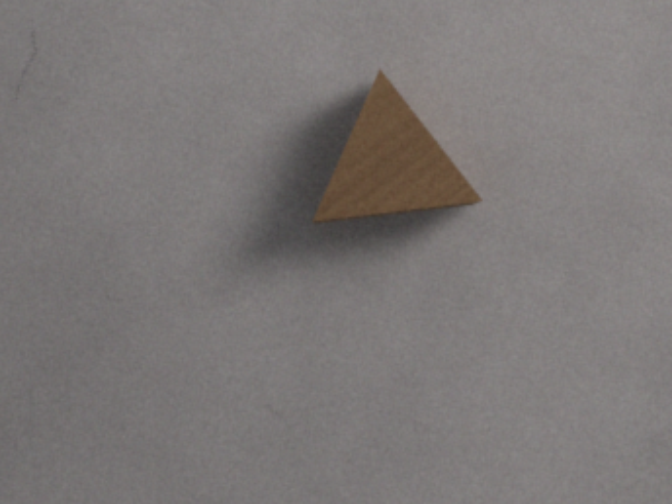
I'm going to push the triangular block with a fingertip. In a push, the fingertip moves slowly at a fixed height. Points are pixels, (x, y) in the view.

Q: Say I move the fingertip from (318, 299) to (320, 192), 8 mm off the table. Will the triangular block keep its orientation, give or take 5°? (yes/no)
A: no
